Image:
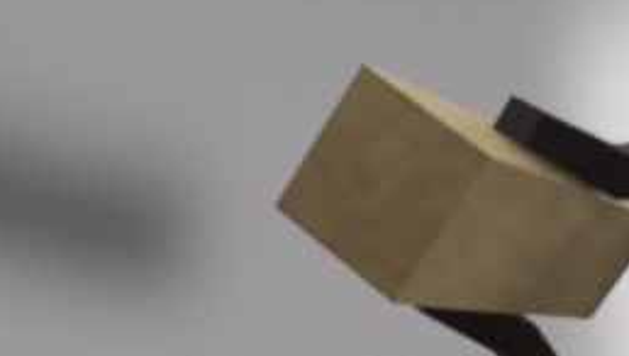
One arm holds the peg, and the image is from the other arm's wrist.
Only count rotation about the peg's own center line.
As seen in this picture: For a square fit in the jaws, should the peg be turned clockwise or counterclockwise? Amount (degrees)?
Counterclockwise, 4°
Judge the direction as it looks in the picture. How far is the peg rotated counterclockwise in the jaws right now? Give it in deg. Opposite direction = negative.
-4
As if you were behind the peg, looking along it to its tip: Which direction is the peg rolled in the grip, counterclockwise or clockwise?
Counterclockwise
